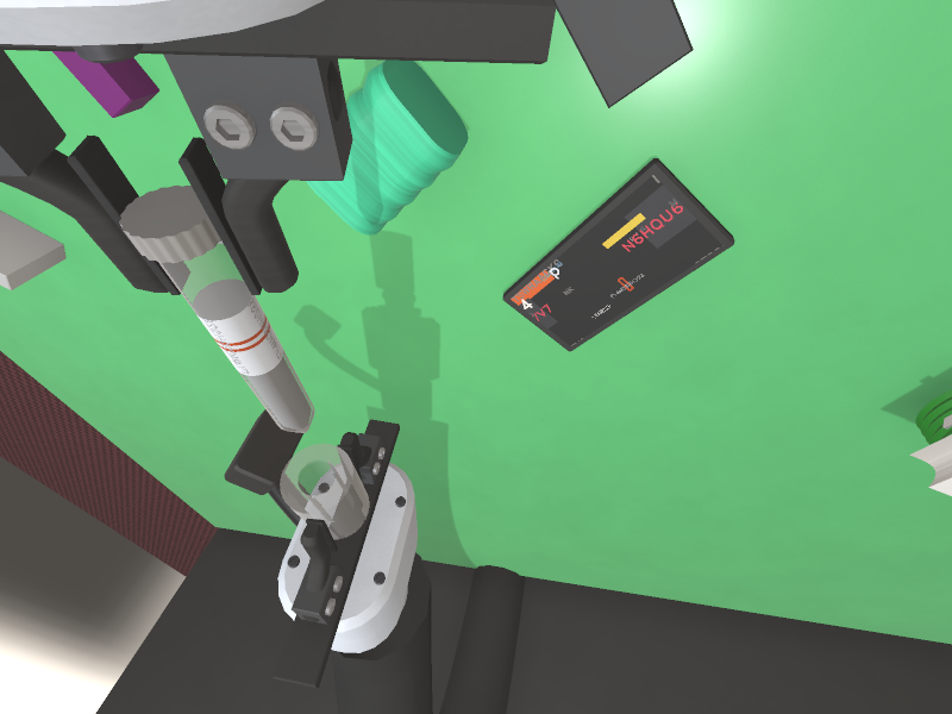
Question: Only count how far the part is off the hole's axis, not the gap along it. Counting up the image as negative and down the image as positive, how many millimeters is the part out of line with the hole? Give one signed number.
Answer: -6.1 mm
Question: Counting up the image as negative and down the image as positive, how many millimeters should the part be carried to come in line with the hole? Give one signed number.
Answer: +6.1 mm
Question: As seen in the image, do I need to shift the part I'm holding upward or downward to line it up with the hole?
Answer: downward
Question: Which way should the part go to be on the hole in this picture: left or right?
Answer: left
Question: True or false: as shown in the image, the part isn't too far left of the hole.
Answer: True
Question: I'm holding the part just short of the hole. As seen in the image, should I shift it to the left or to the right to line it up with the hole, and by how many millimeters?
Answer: To the left, 1.3 mm
